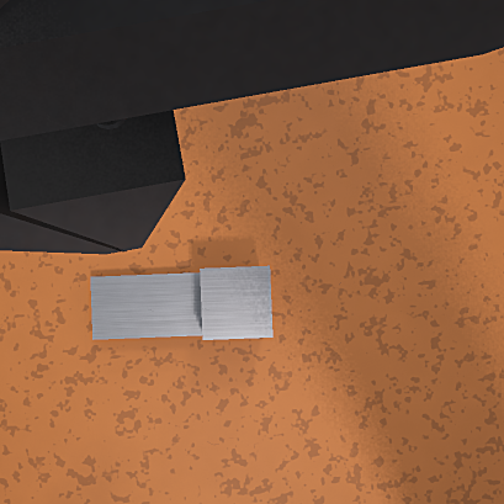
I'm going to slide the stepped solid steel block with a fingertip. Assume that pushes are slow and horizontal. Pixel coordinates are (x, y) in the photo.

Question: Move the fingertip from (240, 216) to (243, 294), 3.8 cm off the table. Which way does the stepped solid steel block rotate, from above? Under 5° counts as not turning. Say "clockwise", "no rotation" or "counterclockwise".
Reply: clockwise
